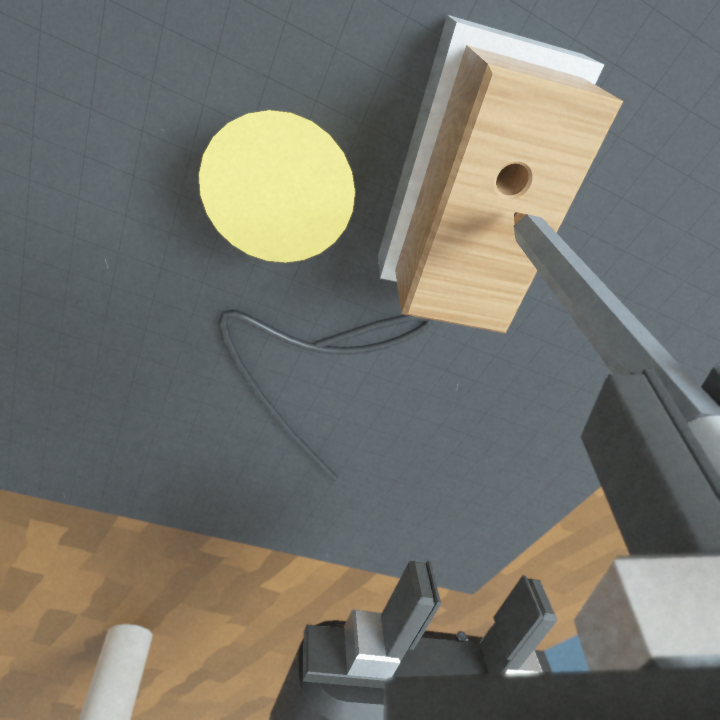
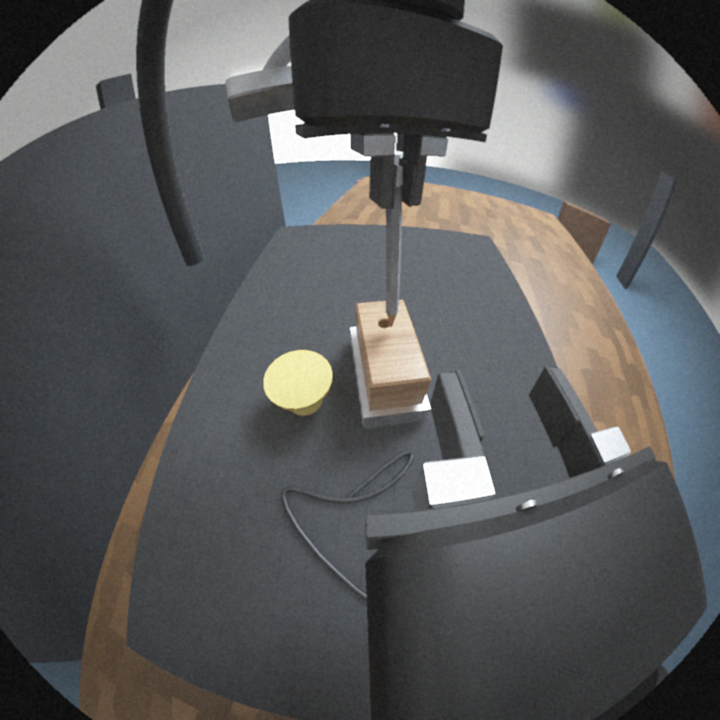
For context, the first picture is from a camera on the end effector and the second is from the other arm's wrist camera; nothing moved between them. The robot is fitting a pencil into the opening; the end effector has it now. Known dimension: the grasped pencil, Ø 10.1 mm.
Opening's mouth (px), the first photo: [513, 181]
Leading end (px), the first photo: [515, 213]
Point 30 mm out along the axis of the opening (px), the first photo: [539, 219]
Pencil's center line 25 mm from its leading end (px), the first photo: [538, 241]
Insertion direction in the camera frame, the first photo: [-0.02, -0.63, 0.78]
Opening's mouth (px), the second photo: [384, 322]
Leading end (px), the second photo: [391, 327]
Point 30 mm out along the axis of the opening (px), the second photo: [386, 294]
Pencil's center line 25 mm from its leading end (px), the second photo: [392, 301]
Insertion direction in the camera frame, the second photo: [0.03, 0.61, 0.79]
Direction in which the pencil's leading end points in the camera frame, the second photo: [0.06, 0.67, 0.74]
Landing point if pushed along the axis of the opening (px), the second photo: [391, 330]
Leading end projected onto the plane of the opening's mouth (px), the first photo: [513, 209]
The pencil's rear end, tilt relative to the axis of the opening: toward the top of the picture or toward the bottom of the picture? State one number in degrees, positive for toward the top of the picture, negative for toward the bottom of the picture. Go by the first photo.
5.2
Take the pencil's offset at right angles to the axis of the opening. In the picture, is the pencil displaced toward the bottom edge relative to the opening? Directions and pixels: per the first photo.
Yes
